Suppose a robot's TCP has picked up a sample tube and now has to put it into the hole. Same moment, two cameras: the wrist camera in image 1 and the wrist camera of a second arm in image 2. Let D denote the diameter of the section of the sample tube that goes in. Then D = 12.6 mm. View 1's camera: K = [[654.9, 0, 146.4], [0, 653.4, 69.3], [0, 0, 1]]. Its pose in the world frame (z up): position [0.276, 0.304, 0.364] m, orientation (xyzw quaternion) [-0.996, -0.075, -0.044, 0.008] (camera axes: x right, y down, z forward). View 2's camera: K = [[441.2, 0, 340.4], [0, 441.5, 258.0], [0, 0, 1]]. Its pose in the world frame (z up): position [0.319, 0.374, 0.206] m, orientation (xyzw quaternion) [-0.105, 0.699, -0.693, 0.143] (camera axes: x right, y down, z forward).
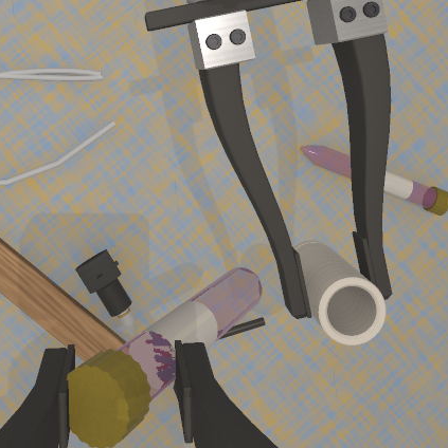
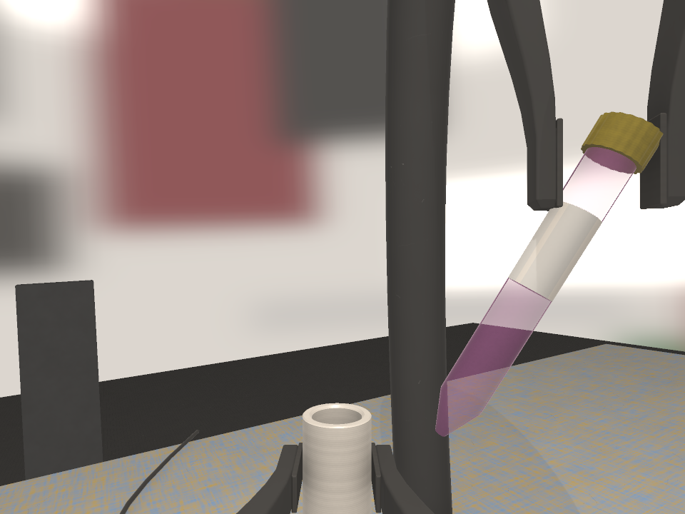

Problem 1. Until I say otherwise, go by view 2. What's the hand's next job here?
Swing the sample tube's rear end 29.6 degrees to the left and 4.9 degrees away from the viewer, pivoting on its tip. Move the sample tube 31.2 mm to the left and 14.9 mm away from the viewer. Then guide it straight in.
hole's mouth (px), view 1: (352, 311)
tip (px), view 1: (254, 278)
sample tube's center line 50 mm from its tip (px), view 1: (191, 329)
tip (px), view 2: (440, 432)
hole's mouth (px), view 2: (336, 413)
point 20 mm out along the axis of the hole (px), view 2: (336, 352)
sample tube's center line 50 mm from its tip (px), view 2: (534, 281)
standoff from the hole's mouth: 0.9 mm
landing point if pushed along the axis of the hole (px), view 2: (440, 436)
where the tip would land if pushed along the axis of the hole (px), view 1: (253, 277)
